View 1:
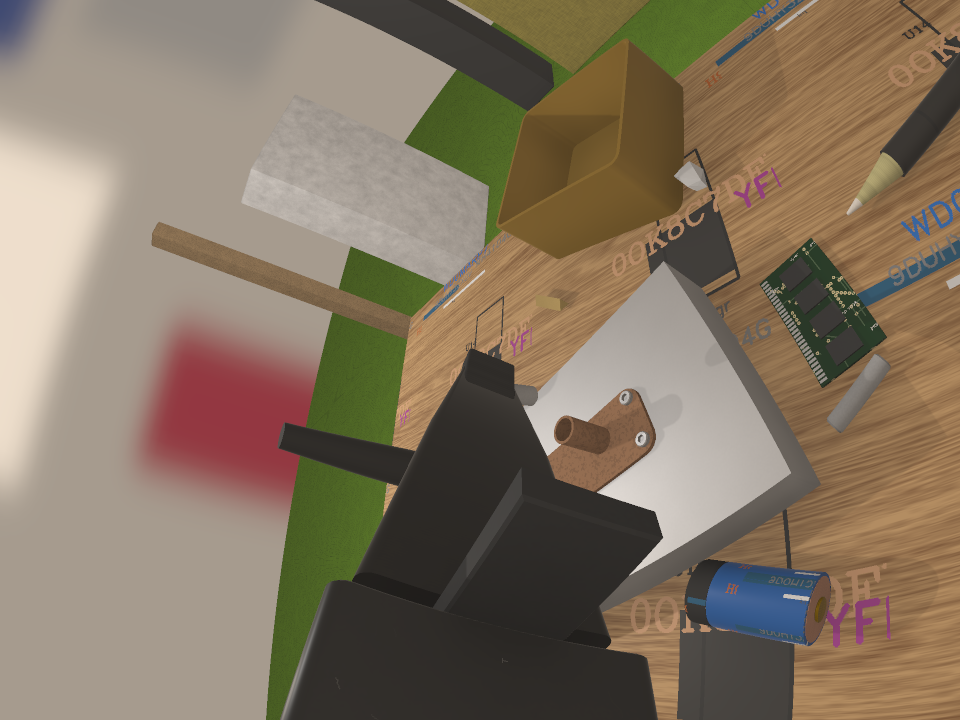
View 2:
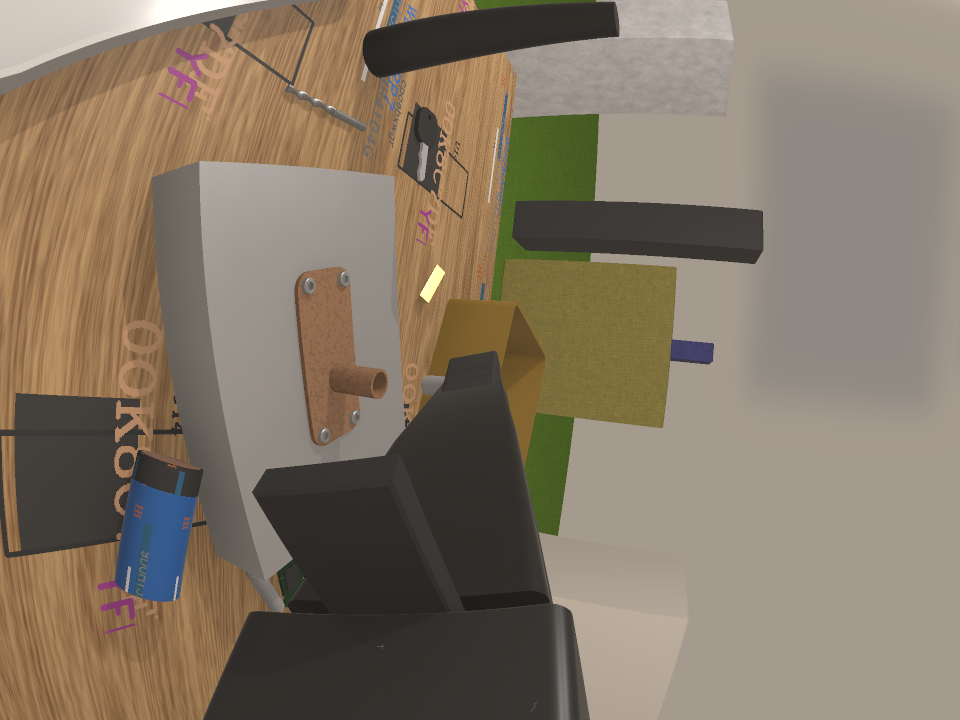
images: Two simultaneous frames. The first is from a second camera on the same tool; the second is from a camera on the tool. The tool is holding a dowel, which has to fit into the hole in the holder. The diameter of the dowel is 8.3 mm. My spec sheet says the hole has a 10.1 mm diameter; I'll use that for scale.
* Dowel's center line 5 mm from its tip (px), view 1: (523, 395)
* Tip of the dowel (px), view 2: (426, 385)
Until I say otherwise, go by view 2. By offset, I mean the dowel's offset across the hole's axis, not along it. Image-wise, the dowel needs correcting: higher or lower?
Lower
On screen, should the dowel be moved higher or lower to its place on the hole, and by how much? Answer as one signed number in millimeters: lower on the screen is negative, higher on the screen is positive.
-2 mm
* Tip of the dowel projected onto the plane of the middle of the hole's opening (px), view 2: (395, 380)
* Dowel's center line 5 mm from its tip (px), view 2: (435, 385)
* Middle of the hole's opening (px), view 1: (563, 429)
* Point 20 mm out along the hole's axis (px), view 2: (422, 390)
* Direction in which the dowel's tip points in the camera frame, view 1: [0.85, 0.13, 0.52]
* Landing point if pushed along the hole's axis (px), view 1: (560, 405)
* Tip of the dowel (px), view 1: (532, 396)
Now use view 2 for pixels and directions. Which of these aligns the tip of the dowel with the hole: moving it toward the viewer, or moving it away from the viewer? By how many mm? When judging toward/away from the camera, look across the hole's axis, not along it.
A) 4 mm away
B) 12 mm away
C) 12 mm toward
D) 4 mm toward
C
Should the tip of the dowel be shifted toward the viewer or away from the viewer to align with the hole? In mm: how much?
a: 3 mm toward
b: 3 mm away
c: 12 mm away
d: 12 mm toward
d
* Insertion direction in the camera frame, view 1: [0.83, 0.31, 0.46]
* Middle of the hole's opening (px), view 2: (379, 384)
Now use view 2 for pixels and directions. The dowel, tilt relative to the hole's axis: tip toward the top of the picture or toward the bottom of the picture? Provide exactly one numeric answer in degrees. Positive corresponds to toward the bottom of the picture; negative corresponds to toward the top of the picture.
2
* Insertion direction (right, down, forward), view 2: [-0.92, -0.10, 0.37]
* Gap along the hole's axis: 15 mm
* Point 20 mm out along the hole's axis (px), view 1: (526, 418)
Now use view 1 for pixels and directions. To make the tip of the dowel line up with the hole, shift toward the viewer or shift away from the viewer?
Toward
